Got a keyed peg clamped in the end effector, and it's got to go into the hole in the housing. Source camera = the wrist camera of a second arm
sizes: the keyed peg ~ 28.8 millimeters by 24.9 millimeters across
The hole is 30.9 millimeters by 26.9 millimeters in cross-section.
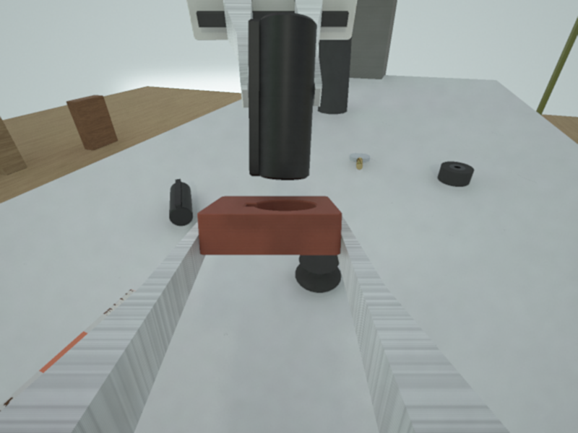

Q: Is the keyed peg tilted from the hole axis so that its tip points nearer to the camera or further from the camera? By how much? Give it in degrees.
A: Further, 4°
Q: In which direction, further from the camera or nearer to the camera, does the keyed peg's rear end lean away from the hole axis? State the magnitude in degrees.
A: Nearer, 4°
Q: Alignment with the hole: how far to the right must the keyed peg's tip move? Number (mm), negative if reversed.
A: 0.8
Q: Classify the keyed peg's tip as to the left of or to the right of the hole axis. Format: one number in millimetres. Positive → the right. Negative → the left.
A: -0.8
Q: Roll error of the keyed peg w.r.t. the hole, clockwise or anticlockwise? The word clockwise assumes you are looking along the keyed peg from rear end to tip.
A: Anticlockwise
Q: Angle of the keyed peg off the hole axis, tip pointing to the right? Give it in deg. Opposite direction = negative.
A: -2
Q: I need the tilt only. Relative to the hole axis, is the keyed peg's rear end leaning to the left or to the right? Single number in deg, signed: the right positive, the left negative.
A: 2
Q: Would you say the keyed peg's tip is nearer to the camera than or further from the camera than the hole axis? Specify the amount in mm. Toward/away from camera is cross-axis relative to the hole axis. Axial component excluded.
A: Hard to tell from this view: probably between 15.0 mm further and 26.0 mm further. I'd look again from closer, or from another side.
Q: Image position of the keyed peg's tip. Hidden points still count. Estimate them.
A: (283, 176)
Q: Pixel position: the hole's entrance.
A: (285, 204)
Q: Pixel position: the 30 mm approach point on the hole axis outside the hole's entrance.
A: (285, 132)
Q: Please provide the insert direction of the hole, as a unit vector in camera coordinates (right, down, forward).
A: [0.00, 0.98, 0.22]
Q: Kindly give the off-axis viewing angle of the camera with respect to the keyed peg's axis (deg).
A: 81°
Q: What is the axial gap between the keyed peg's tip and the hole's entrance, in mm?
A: 10.7 mm
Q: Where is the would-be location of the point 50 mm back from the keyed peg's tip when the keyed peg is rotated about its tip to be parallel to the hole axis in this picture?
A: (283, 64)
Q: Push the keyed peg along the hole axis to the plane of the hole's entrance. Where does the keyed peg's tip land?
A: (283, 198)
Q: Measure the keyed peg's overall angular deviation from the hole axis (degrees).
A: 5°
